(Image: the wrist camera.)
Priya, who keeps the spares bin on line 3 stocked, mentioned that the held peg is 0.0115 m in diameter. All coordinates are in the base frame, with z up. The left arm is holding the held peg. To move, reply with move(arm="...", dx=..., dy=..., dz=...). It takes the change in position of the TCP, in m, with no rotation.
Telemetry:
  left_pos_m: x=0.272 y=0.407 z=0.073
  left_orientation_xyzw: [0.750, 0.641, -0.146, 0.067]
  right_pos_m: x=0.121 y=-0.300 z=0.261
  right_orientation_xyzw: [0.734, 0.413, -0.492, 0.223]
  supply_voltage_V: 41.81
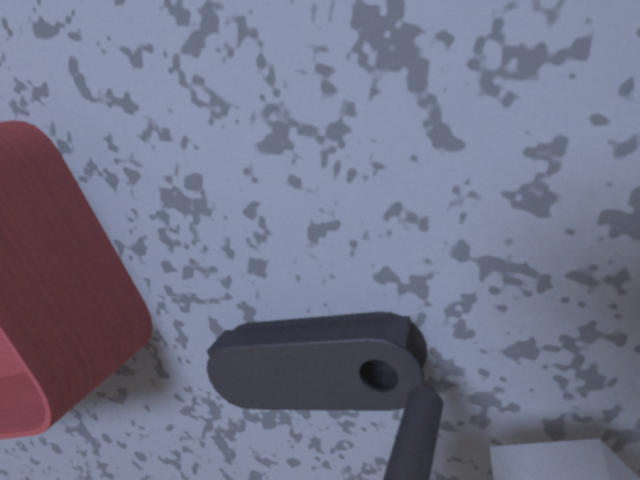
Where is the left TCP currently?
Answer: x=0.272 y=0.407 z=0.073

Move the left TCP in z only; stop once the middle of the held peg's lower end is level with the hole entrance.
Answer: move(arm="left", dx=0.000, dy=0.000, dz=-0.003)

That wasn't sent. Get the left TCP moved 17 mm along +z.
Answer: move(arm="left", dx=0.000, dy=0.000, dz=0.017)
